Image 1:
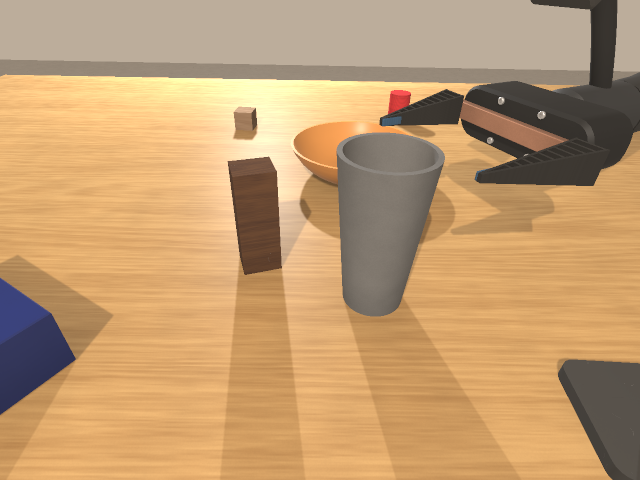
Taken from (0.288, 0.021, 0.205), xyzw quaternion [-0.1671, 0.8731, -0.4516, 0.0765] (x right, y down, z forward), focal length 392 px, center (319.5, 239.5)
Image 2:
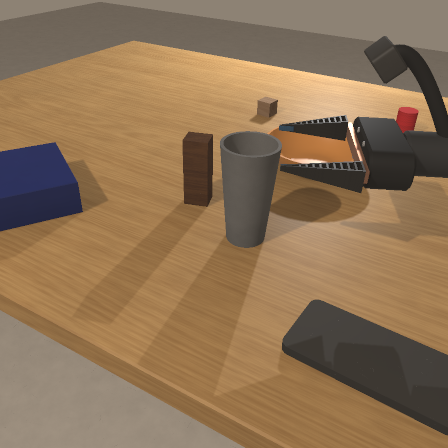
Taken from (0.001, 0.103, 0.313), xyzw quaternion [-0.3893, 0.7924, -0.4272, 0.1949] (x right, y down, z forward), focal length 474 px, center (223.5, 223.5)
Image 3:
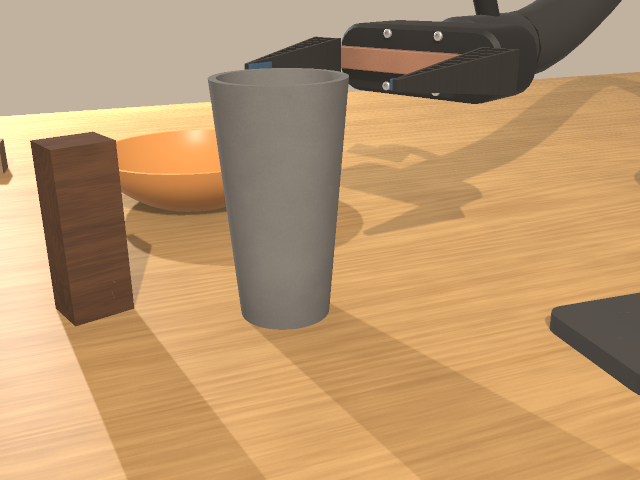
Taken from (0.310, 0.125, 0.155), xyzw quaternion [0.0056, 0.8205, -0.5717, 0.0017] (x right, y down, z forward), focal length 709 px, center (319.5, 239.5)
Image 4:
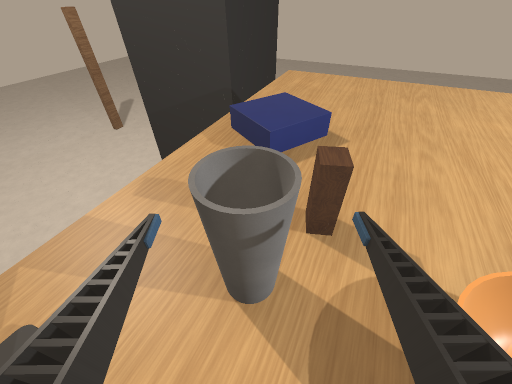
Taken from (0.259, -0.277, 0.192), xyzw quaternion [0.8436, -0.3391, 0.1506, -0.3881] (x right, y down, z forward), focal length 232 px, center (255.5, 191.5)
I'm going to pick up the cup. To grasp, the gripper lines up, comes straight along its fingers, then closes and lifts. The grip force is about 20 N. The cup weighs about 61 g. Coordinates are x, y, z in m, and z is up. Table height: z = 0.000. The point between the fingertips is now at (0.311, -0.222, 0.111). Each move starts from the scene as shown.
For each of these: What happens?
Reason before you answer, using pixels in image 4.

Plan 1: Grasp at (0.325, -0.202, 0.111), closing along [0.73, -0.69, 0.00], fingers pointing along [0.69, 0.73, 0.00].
Open fingertips: (167, 185) and (333, 183)
Their height above the table: 0.111 m
Way in: clear.
The fingers overlap it by 0.026 m from their tips.
Width at the pads: 0.059 m
Once gripped, the pads press on it about 10° from head-on.
Weight: about 61 g
Center of mass: (248, 238)
The pads can hold that.
Answer: It's held firmly, and lifts cleanly.

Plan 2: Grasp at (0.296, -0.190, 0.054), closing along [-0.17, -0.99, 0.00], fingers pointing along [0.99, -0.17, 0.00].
Open fingertips: (184, 220) and (244, 321)
Their height above the table: 0.054 m
Way in: clear.
Between the pads: nothing. They close 0.005 m short of it.
Answer: The fingers miss it, and close on air.
